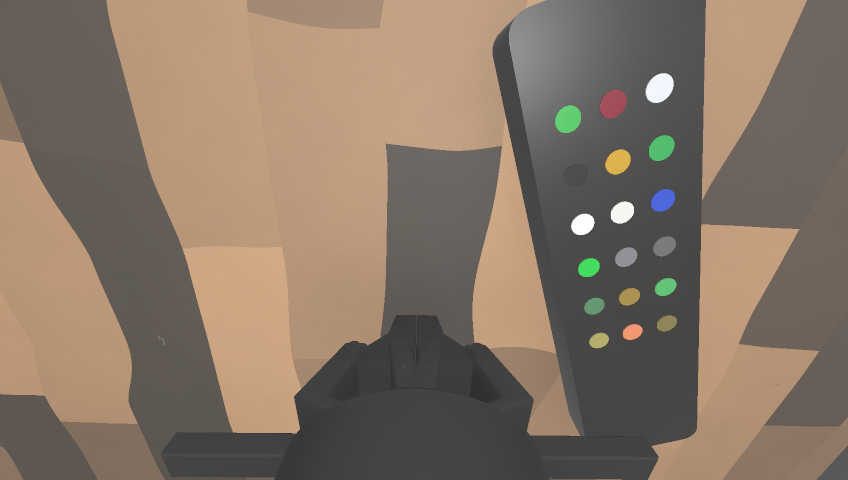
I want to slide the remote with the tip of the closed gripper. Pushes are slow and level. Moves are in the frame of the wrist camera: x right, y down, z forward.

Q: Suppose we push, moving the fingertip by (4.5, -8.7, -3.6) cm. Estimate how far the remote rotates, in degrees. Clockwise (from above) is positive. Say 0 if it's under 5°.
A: 17

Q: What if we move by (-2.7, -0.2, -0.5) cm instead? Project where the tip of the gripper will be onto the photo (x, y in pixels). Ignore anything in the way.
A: (345, 329)
